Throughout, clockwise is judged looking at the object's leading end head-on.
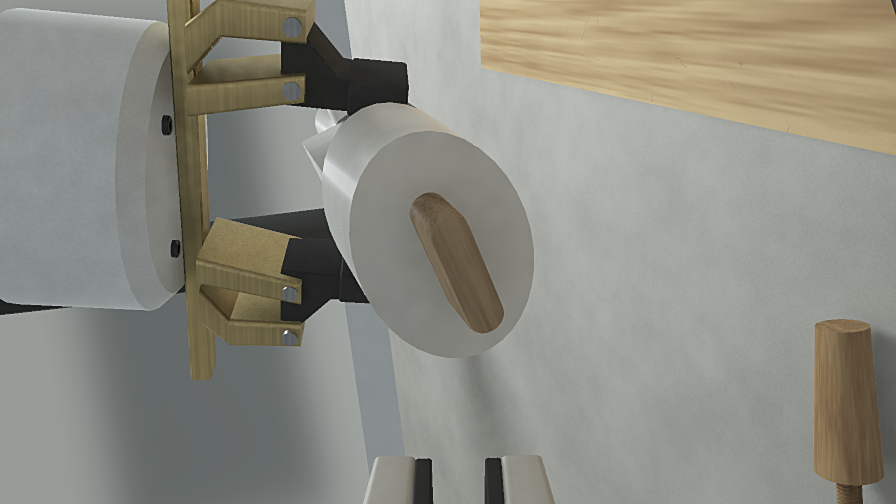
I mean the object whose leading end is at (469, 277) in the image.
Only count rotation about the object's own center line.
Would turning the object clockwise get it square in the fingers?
Yes

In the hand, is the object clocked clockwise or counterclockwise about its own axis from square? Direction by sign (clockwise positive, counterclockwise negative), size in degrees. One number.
-26.7
